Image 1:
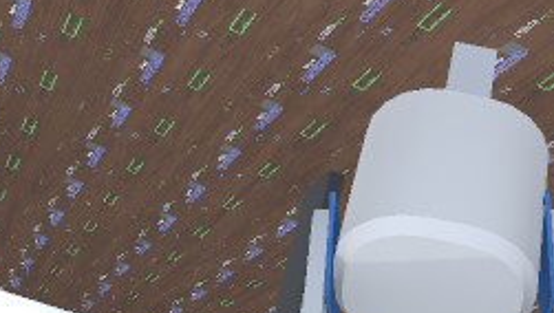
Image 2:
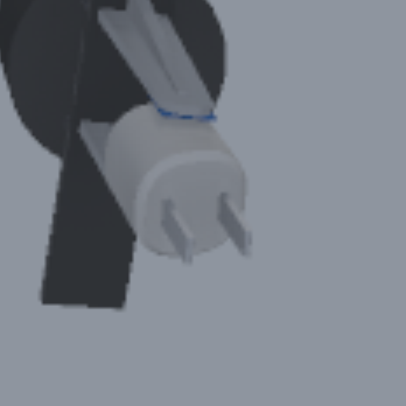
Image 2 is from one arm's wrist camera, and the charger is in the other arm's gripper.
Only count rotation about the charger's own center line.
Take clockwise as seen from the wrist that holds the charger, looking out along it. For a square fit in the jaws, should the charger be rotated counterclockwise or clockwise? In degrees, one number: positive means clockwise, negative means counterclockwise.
-9
